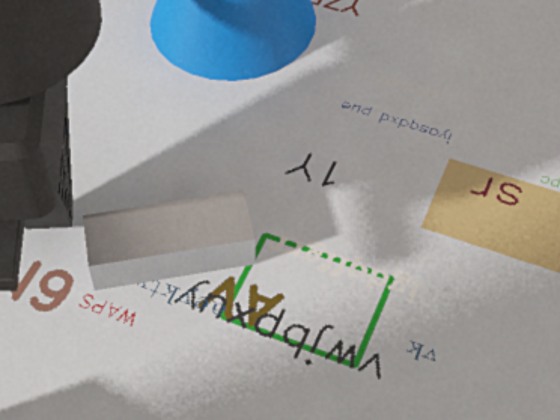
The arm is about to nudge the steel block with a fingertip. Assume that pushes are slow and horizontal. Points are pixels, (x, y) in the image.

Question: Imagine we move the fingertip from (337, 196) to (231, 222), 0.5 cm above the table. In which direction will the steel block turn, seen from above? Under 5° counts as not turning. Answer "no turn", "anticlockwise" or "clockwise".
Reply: no turn
